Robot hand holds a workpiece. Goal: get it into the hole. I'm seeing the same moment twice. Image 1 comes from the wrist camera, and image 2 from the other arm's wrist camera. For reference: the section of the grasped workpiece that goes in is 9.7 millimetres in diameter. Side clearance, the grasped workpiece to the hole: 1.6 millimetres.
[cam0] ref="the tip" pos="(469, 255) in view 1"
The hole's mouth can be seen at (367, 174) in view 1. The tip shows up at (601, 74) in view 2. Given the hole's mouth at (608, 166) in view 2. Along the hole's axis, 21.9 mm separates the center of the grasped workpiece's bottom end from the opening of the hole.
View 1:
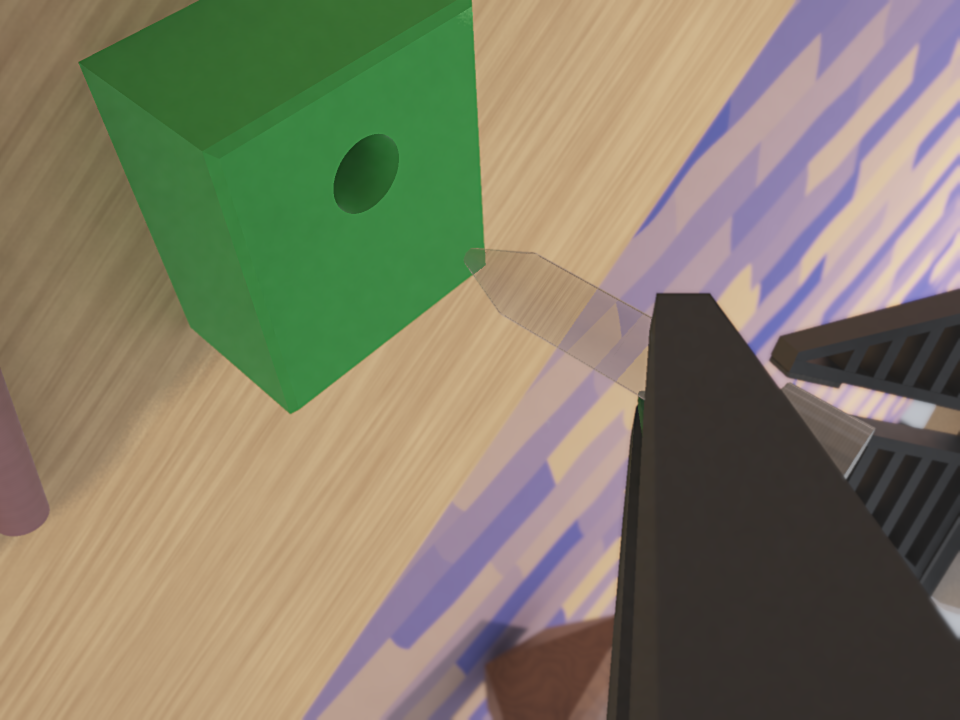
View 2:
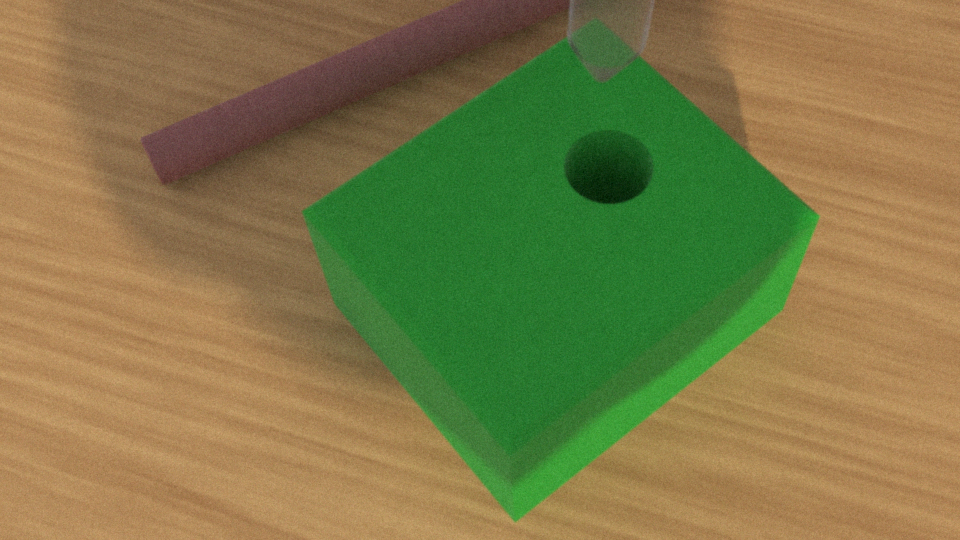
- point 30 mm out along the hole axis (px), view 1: (514, 271)
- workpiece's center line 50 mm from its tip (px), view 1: (793, 441)
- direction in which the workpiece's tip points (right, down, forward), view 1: [-0.78, -0.49, 0.39]
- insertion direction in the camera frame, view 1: [-0.72, -0.52, 0.46]
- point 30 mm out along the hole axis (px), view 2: (620, 27)
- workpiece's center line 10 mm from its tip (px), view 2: (608, 27)
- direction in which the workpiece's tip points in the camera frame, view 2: [0.01, 0.40, 0.92]
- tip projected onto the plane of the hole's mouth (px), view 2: (595, 170)
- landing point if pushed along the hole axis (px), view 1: (365, 186)
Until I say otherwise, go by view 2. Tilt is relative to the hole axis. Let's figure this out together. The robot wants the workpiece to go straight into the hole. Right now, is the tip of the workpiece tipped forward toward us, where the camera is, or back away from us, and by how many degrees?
Back away from us, 5 degrees.
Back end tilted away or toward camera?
toward
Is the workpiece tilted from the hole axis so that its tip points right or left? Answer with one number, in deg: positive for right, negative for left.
-2
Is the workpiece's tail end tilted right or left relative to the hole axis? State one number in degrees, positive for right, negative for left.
2
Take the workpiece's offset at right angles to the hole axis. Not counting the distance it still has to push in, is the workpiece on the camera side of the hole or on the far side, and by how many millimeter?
On the camera side, 1 mm.
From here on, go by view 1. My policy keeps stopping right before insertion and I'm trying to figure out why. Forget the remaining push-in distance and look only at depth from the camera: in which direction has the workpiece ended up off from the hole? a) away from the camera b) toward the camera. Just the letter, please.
a
